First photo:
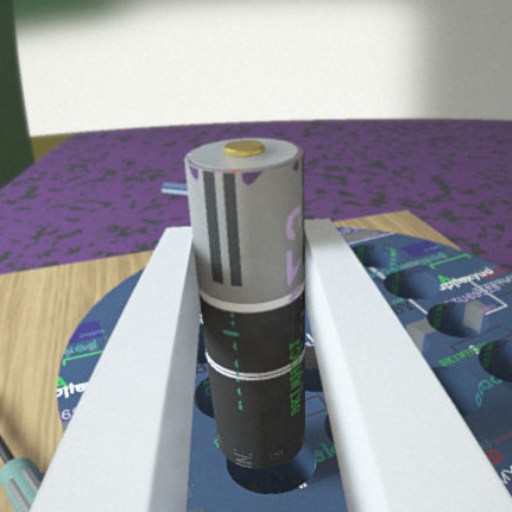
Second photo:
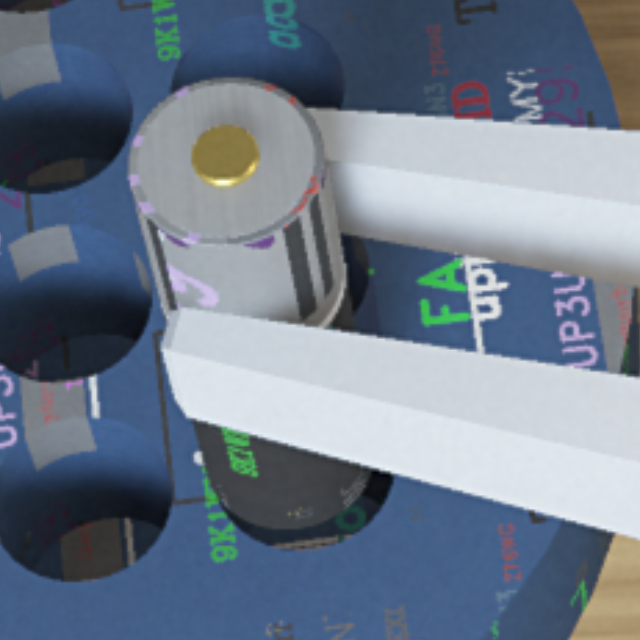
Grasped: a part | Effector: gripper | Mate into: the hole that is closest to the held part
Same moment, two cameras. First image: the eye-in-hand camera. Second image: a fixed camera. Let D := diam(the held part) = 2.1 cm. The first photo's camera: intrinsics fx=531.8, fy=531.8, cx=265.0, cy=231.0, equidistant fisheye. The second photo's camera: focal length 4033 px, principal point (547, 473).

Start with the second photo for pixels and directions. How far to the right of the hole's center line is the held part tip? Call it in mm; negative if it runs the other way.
-1.3
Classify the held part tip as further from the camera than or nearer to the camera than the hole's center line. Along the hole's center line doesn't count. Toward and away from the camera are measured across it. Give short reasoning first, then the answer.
The second photo: leading end at (289, 453), hole at (303, 467)
The first photo: leading end at (261, 437), hole at (271, 459)
Let g be the gap along the axis, d the offset away from the second photo's camera, and s the offset to the right in the second photo
s ≈ -1.3 mm
In the second photo it looks 2.1 mm out along the axis: 0.45 g + 0.89 d = 2.1
In the first photo it looks 5.5 mm out along the axis: 0.66 g + 0.33 d - 0.68 s = 5.5
Solving: g = 7.8 mm, d = -1.6 mm
Answer: nearer
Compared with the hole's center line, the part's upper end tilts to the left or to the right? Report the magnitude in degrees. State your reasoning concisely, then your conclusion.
Leading end at (289, 453)
50 mm back along its center line: (246, 251)
If it were straight, that would be at (246, 251)
The difference has a component of 0.0 px to the left
At about 9.05 px/mm, that's 0.0 / 9.05 = 0.0 mm
Its upper end leans asin(0.0 / 50) = 0° that way
Answer: 0 deg
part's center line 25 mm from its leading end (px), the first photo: (256, 357)
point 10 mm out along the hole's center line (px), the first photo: (270, 432)
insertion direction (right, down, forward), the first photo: [0.04, 0.91, 0.41]
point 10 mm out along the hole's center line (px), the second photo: (296, 431)
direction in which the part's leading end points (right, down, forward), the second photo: [0.04, 0.44, 0.90]
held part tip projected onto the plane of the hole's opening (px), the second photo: (296, 482)
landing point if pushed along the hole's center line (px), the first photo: (262, 458)
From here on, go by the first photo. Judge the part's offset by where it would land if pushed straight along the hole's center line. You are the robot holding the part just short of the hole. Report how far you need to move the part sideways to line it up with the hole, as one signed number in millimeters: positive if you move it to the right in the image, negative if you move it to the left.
+2.1 mm
